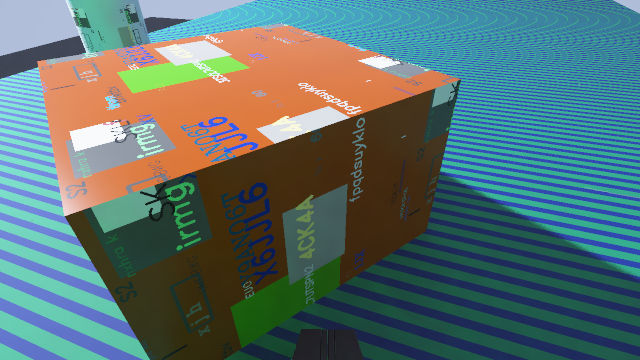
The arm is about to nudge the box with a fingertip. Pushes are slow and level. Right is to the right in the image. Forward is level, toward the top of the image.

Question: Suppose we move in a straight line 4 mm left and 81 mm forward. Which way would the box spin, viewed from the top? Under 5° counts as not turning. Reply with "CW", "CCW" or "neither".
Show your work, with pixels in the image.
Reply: The push goes from (327, 341) to (319, 208).
In the image, it goes mostly up.
The center of mass is at (243, 151). Projected to the push's height, it's at (251, 201).
The push's line passes right of the center of mass.
Pushing up, right of the center of mass, turns it counterclockwise.
Answer: CCW

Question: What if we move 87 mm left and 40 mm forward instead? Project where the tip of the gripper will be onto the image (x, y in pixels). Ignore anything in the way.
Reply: (150, 264)

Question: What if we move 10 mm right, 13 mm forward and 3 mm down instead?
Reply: (350, 316)
